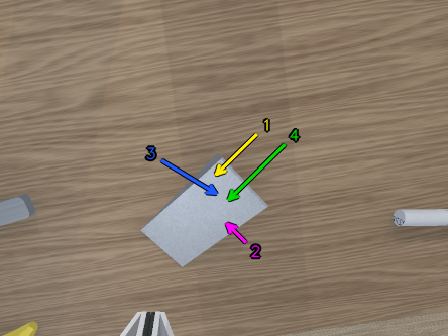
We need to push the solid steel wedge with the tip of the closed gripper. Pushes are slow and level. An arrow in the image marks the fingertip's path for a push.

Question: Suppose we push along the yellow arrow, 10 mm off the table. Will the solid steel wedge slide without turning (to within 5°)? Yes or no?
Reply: No
